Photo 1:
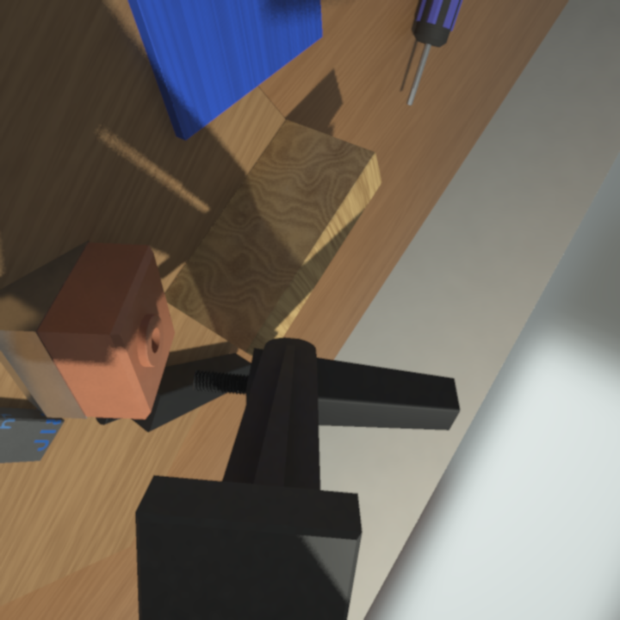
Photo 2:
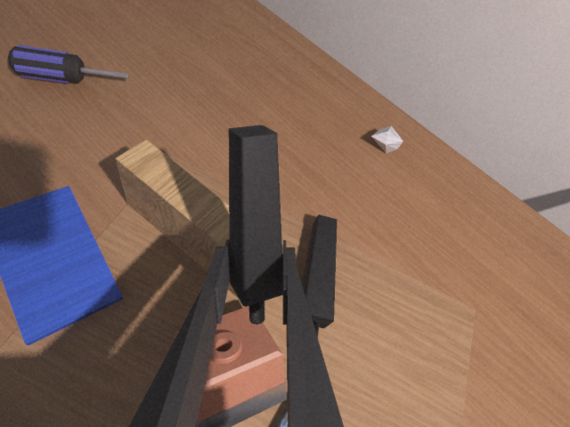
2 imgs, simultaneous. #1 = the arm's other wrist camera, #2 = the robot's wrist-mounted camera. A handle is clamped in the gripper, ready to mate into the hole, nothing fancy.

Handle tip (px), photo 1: [195, 380]
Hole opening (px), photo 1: [155, 340]
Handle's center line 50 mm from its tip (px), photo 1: [329, 392]
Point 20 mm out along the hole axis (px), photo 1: [213, 343]
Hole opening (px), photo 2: [223, 345]
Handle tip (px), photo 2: [257, 319]
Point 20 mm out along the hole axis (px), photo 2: [218, 315]
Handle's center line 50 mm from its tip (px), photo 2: [255, 234]
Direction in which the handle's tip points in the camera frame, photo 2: [-0.01, 0.88, 0.47]
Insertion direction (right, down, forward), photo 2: [0.04, 0.88, 0.47]
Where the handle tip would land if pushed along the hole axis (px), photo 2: [258, 336]
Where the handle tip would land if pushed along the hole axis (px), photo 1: [163, 378]
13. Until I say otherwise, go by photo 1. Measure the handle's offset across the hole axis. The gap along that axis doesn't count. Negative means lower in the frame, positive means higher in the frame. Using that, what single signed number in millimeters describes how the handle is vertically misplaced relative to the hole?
-13.4 mm
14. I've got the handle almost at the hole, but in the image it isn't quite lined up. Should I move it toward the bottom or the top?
top
